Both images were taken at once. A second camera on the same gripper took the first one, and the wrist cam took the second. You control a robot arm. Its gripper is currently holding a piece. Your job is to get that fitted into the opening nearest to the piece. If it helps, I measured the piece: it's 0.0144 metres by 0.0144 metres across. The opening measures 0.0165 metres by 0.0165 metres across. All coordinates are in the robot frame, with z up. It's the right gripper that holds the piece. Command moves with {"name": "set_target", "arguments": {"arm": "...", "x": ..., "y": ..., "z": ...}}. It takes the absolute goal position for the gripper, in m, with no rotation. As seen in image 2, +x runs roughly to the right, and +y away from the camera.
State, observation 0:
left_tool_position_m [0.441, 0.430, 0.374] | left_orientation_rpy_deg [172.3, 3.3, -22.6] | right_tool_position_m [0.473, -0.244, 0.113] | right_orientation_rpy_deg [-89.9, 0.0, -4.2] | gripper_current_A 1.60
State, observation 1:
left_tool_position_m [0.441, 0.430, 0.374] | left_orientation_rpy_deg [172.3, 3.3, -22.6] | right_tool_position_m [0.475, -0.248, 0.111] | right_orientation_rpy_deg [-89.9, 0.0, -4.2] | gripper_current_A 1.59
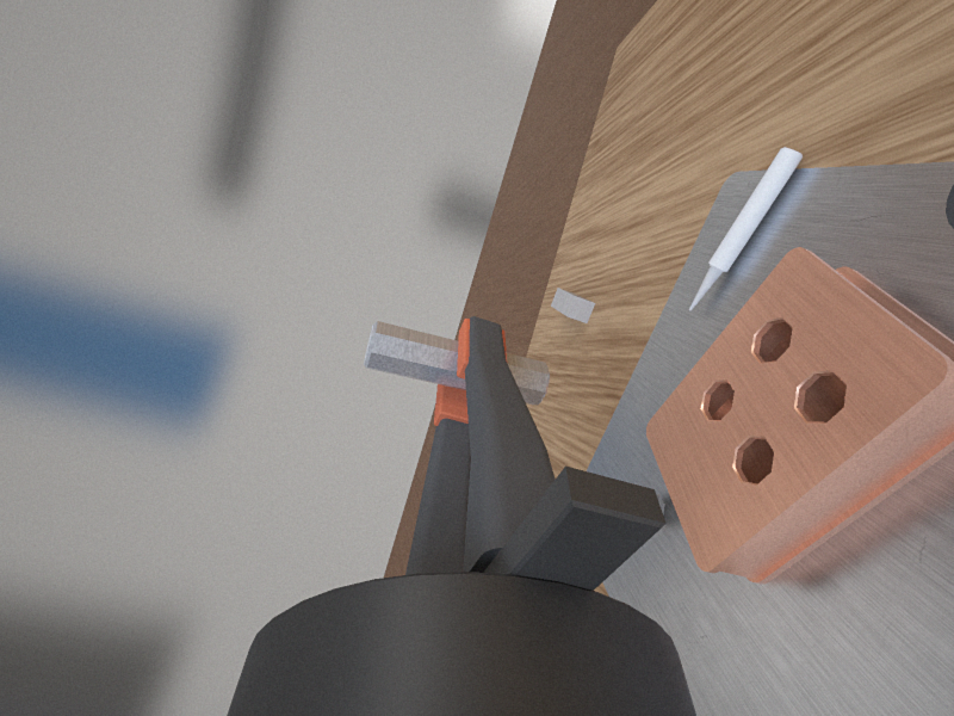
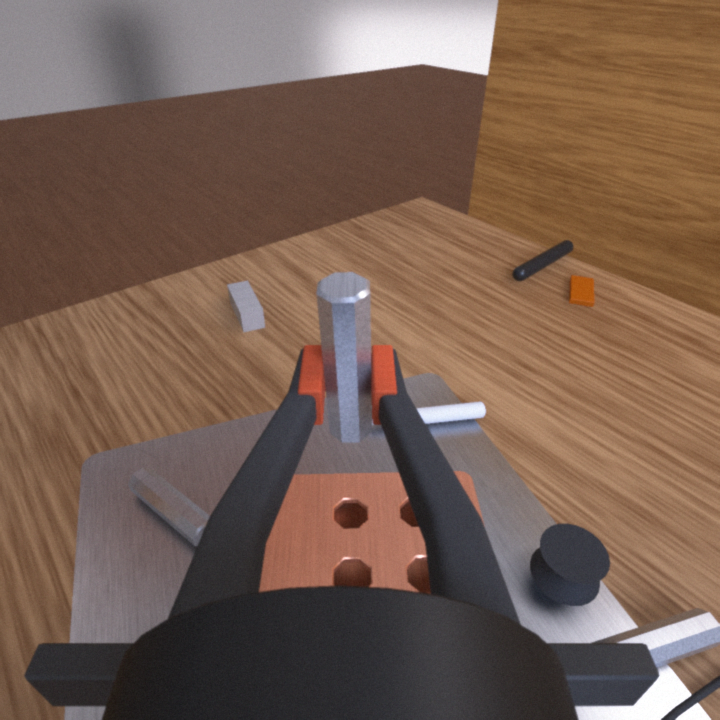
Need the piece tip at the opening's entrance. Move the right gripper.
{"name": "set_target", "arguments": {"arm": "right", "x": 0.475, "y": -0.255, "z": 0.027}}

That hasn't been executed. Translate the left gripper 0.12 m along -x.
{"name": "set_target", "arguments": {"arm": "left", "x": 0.321, "y": 0.430, "z": 0.374}}
